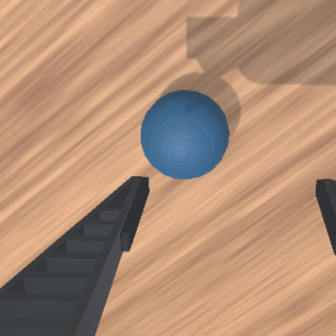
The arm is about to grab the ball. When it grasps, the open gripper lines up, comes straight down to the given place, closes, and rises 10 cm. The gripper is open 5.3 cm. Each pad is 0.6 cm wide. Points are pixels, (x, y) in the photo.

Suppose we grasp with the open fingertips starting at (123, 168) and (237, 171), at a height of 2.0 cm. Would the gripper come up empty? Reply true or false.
true
